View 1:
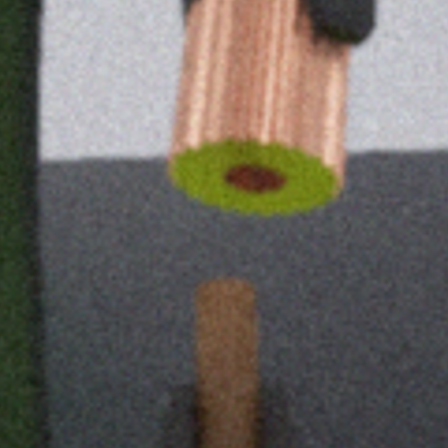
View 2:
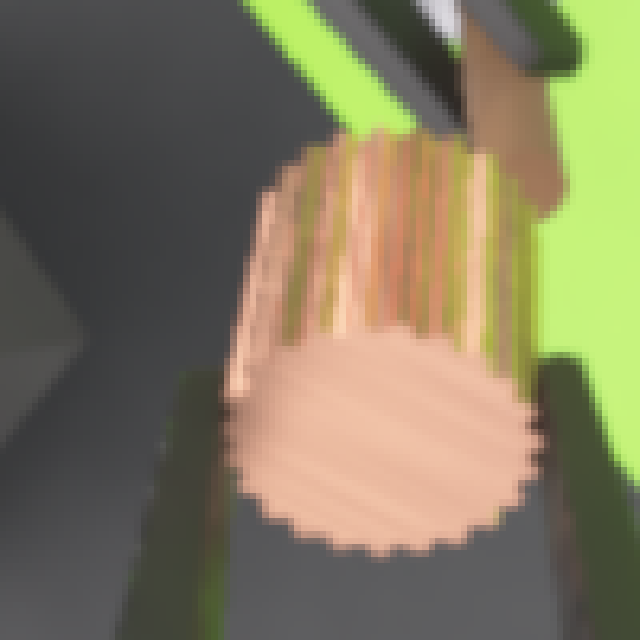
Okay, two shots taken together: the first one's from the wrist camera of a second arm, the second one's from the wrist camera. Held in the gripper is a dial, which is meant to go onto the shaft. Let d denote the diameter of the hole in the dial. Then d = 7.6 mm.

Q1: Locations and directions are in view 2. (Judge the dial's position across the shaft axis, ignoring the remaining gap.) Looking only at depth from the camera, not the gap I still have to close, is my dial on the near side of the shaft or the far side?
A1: It's on the near side.

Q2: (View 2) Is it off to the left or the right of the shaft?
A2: left

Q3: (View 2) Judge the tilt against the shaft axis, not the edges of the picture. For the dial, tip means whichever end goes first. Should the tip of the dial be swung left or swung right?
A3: It should be swung left.

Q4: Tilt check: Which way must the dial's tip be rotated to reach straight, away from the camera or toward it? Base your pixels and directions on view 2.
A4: The tip must be rotated 4° away from the camera.

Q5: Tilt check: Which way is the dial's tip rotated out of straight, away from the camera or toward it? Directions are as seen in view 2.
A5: The tip is rotated 4° toward the camera.
